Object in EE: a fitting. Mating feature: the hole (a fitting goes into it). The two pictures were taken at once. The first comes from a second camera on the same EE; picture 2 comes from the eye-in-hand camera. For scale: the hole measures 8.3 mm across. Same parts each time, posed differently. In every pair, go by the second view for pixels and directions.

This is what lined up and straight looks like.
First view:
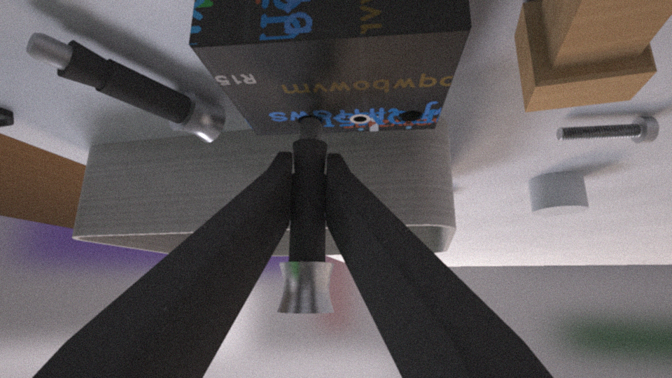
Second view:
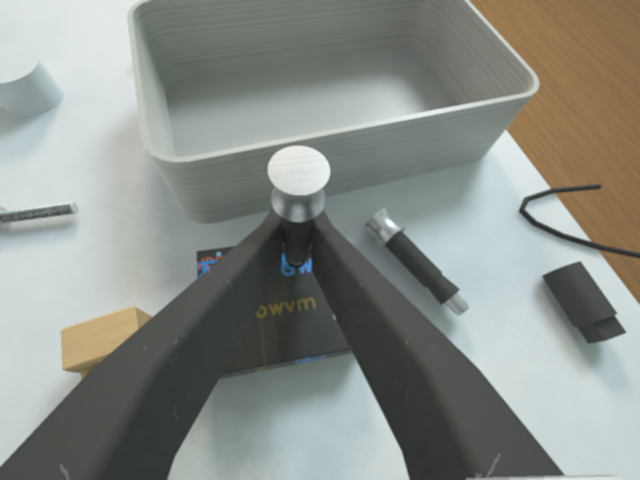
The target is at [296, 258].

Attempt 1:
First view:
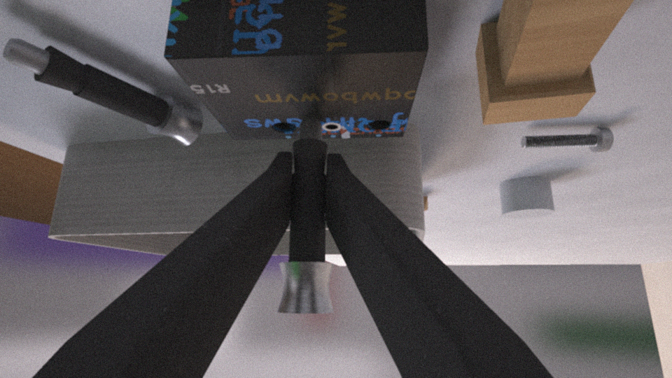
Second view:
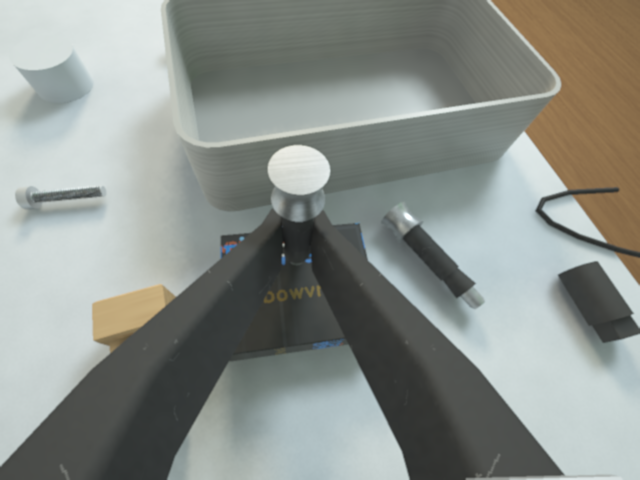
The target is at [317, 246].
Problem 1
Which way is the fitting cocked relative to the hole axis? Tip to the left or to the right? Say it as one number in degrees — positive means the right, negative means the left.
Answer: 0.0
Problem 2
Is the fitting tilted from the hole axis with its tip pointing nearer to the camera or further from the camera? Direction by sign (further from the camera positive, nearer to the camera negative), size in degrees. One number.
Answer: 0.0
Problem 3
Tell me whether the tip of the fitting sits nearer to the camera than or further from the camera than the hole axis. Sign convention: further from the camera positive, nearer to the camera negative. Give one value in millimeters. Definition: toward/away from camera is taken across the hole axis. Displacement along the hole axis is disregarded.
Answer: -7
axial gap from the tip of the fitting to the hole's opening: 0 mm

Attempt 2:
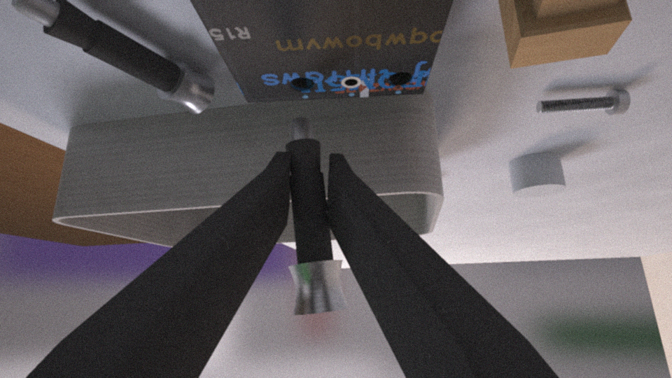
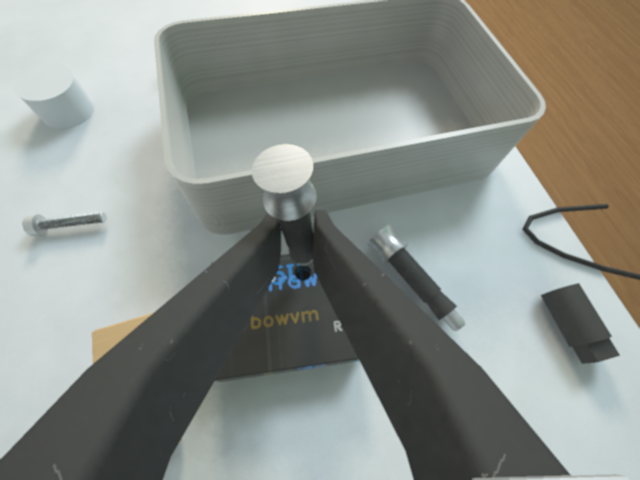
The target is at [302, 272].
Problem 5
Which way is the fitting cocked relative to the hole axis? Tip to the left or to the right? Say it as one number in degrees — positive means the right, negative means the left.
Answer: +5.9
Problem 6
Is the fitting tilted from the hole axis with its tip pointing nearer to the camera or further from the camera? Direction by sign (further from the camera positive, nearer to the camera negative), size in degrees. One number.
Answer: -2.0
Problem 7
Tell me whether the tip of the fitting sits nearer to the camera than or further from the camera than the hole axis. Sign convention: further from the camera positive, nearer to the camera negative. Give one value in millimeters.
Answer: +2
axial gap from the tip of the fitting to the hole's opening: 13 mm

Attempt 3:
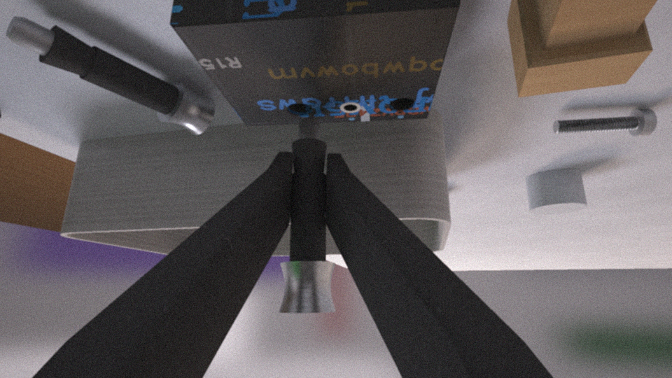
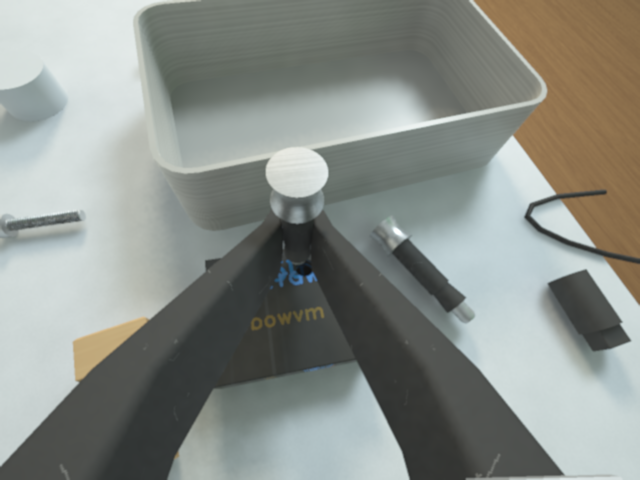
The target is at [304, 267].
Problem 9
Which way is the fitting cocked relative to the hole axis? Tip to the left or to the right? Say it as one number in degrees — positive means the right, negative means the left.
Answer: +0.9
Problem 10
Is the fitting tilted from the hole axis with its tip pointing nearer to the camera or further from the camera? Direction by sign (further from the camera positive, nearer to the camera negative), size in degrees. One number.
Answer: 0.0
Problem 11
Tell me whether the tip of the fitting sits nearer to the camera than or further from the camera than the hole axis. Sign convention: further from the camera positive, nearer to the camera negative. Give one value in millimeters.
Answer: +4
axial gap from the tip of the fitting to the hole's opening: 2 mm
